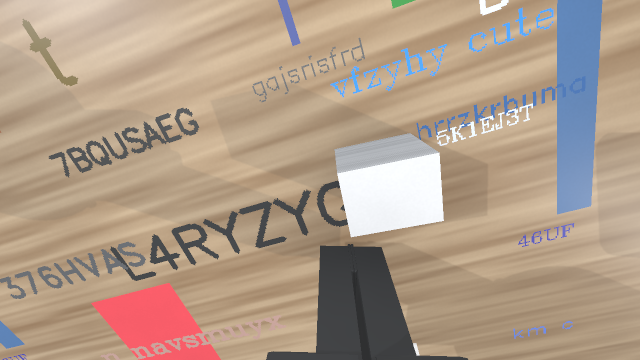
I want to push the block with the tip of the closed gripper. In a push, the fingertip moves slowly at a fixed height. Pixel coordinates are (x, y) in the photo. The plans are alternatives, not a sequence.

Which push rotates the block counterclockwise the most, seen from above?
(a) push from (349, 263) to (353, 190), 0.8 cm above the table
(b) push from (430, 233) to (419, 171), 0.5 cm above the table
(b)
